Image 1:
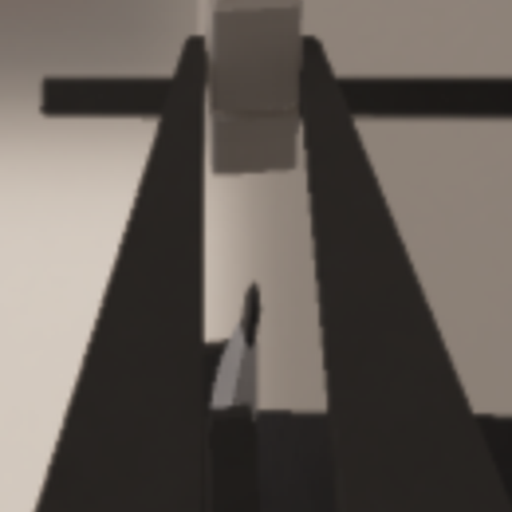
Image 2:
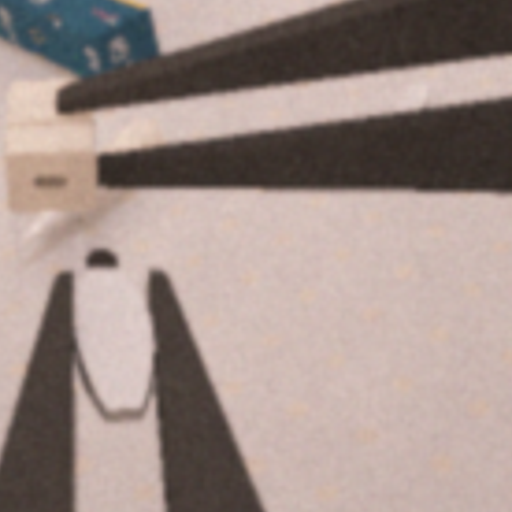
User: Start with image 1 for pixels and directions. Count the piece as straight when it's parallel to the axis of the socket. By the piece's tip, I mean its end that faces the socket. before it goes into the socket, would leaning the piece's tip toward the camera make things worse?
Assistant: no

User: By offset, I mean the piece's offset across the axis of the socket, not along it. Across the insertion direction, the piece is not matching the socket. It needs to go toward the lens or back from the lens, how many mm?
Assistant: Back from the lens, 6.5 mm.

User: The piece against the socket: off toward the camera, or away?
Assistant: toward the camera

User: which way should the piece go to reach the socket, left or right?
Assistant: left

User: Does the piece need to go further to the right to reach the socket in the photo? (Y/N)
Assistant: N

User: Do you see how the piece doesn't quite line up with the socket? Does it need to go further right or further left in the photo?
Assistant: It needs to go further left.

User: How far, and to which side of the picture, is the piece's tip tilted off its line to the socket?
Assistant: 7° to the right

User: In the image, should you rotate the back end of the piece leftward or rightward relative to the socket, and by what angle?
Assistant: Rightward, 7°
